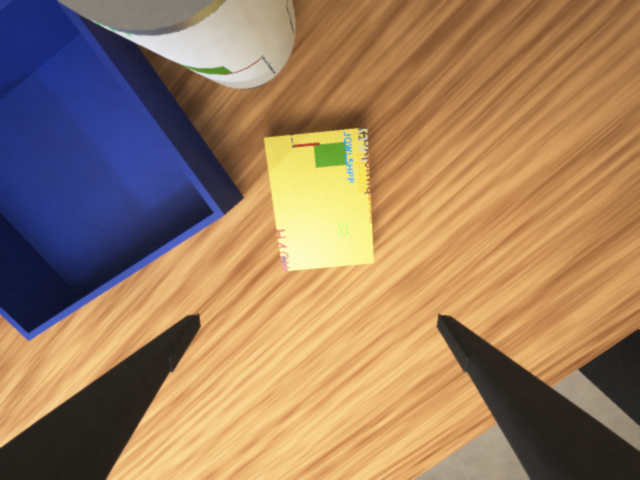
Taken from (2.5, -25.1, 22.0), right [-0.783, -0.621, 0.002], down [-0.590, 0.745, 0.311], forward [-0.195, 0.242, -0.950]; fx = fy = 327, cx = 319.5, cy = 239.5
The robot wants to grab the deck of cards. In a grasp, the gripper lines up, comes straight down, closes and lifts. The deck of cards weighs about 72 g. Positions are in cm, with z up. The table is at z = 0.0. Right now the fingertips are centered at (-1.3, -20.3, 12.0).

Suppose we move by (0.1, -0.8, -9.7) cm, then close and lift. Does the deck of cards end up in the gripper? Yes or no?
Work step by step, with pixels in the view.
Open fingertips: (259, 224) and (391, 225)
Their height above the table: 2.3 cm
Way in: clear.
Between the pads: nothing. They close 0.6 cm short of it.
Answer: No
